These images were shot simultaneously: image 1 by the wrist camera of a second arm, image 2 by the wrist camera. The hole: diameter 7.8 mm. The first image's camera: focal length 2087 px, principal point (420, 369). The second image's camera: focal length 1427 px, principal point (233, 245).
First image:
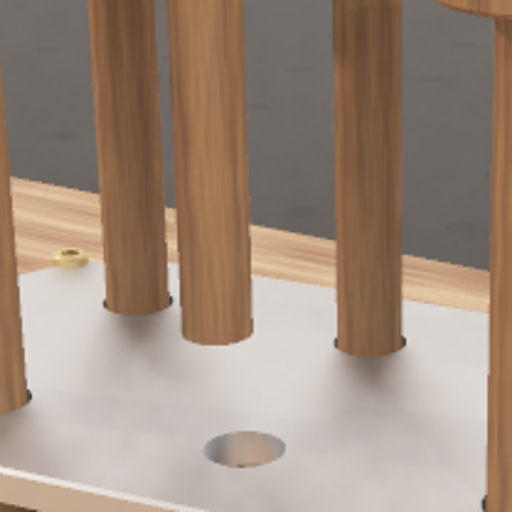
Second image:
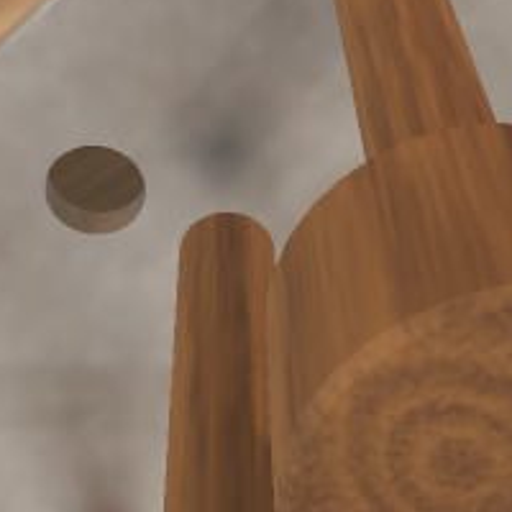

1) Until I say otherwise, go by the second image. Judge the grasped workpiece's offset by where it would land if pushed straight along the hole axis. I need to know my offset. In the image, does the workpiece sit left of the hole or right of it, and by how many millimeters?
Right of it, 10.0 mm
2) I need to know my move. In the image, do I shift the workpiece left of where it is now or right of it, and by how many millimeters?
Left of it, 10.0 mm
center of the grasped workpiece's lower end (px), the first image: (217, 331)
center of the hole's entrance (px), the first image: (244, 448)
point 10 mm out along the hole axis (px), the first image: (241, 351)
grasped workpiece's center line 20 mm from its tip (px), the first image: (209, 134)
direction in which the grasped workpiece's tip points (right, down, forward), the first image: [-0.01, 0.91, 0.41]
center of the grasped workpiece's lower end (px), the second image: (227, 253)
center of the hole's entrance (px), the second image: (95, 190)
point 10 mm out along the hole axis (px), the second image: (84, 259)
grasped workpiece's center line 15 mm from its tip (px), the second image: (226, 377)
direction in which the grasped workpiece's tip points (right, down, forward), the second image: [0.00, -0.51, 0.86]
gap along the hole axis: 8.0 mm
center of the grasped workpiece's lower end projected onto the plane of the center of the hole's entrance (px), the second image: (226, 200)
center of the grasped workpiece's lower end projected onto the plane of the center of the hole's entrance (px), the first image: (220, 406)
